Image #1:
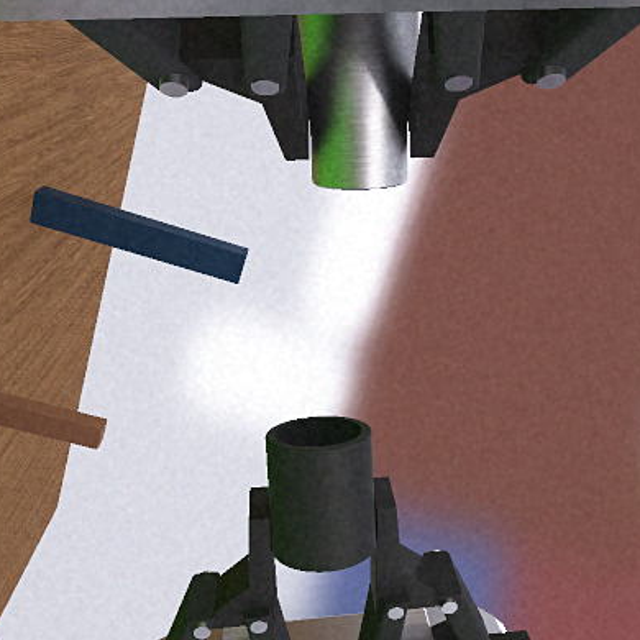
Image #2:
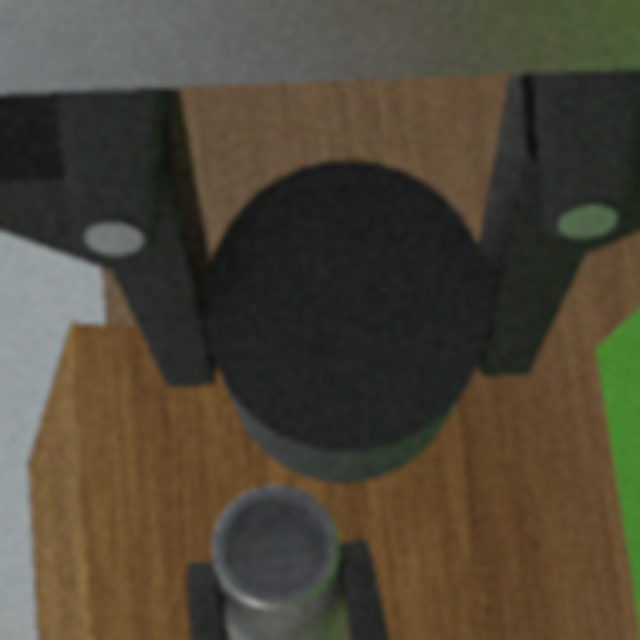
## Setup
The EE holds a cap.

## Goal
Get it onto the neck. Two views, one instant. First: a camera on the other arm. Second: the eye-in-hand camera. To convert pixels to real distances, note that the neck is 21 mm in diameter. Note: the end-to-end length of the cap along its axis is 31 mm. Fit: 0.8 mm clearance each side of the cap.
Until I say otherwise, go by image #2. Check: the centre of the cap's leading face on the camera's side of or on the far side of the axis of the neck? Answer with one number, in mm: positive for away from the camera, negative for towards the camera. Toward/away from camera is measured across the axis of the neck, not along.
3.0
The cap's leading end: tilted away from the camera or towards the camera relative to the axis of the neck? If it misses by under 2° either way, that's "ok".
Away
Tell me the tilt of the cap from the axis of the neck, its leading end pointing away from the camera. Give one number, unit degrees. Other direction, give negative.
12.5
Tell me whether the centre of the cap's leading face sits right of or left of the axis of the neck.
Right
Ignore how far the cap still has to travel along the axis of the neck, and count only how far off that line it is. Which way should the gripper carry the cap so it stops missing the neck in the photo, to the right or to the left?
It should carry it to the left.
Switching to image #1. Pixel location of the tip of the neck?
(359, 182)
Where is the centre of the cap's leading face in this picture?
(318, 431)
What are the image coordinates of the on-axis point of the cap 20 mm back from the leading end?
(322, 504)
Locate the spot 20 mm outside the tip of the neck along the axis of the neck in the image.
(360, 268)
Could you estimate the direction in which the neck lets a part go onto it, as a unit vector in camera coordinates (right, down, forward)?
[-0.02, -0.94, -0.35]
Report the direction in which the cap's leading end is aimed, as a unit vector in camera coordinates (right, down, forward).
[-0.04, -0.99, -0.14]
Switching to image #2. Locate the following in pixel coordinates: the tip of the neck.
(275, 545)
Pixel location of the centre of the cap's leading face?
(343, 366)
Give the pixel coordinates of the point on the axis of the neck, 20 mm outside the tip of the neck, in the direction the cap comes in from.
(269, 509)
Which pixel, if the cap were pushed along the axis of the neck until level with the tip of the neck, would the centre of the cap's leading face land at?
(342, 522)
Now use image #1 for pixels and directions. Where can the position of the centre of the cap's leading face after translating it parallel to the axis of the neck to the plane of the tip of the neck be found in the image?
(308, 181)
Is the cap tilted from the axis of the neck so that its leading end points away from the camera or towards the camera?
Away
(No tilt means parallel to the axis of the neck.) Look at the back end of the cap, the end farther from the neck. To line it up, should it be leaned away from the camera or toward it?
Away
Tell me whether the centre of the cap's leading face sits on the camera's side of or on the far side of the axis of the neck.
Far side
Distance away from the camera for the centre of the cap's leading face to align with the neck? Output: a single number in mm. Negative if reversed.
-2.6
